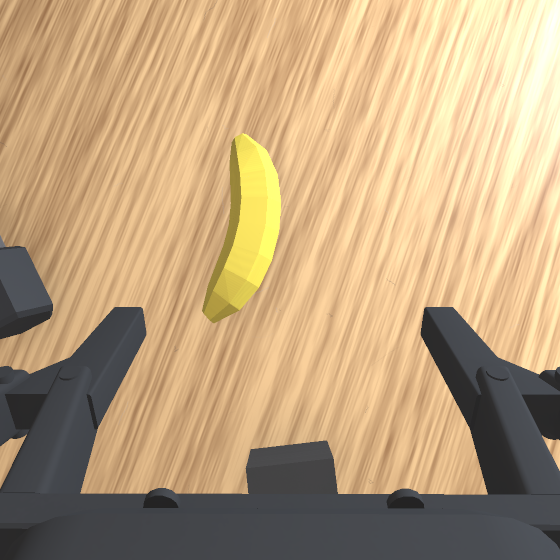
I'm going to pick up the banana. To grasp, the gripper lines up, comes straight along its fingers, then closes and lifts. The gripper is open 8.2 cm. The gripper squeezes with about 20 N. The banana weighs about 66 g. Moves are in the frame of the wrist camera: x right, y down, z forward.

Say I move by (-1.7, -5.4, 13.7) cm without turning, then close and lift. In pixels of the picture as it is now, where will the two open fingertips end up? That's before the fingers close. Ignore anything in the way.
(184, 209) and (321, 209)

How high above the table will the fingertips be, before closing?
3.9 cm

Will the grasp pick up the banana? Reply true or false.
false

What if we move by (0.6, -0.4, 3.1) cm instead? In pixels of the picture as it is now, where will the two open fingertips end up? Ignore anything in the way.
(187, 302) and (412, 302)

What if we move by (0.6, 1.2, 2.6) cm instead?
(184, 348) and (415, 348)
